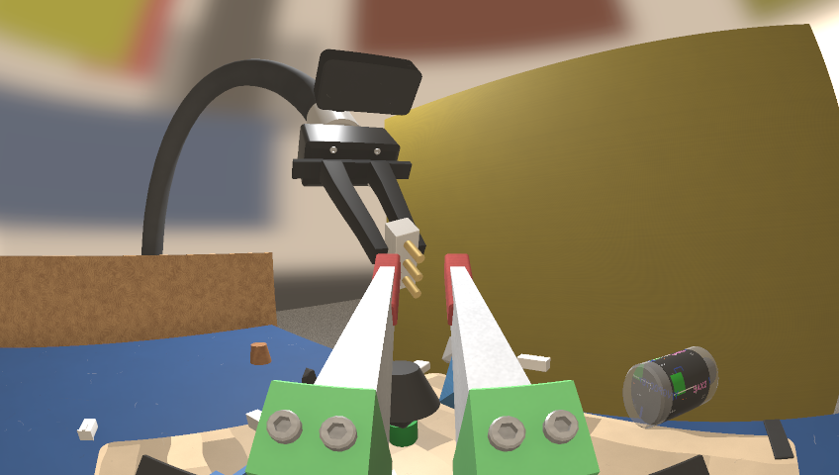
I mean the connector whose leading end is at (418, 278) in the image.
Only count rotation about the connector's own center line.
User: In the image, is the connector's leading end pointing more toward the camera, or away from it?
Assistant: Toward
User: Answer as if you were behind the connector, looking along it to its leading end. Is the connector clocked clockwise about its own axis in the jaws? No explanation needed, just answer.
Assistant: Yes
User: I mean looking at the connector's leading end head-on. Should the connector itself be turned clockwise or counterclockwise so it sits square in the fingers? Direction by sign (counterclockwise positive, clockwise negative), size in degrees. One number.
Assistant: -9
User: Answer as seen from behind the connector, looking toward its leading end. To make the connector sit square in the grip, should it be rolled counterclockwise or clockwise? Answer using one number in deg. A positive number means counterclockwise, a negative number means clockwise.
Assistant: +9
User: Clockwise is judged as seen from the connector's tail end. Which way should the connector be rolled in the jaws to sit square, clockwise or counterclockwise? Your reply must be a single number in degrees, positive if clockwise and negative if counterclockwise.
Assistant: -9
